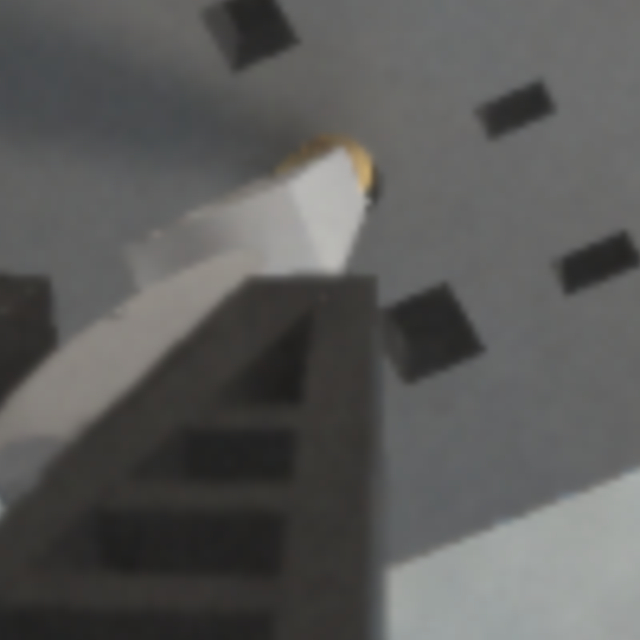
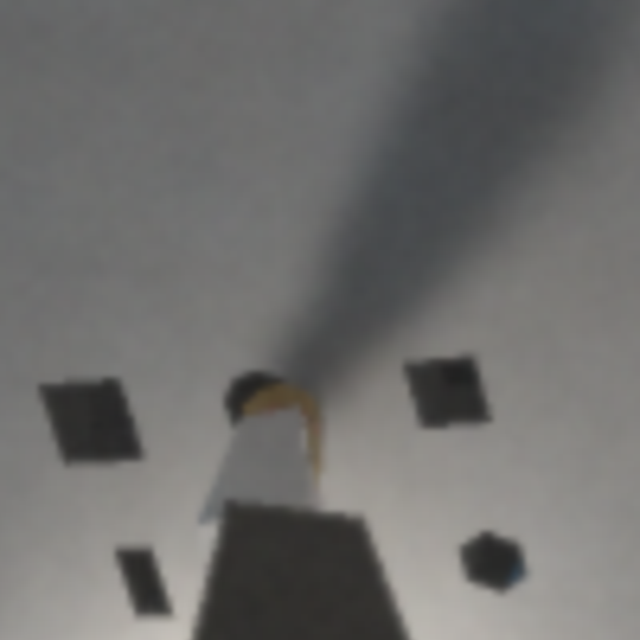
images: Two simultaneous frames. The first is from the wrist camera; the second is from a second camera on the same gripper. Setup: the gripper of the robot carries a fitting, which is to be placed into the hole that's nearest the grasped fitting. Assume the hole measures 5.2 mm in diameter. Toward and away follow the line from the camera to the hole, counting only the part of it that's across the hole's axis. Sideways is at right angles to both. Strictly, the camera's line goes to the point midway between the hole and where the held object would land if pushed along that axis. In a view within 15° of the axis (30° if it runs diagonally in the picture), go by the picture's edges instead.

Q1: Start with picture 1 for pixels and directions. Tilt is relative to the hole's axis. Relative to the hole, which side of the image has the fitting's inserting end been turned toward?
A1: Right

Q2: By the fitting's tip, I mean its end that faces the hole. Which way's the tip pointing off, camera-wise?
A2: Away from the camera.

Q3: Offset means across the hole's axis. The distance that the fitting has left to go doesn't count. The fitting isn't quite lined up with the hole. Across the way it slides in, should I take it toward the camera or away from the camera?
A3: away

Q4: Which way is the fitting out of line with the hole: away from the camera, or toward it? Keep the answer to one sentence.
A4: It is out of line toward the camera.
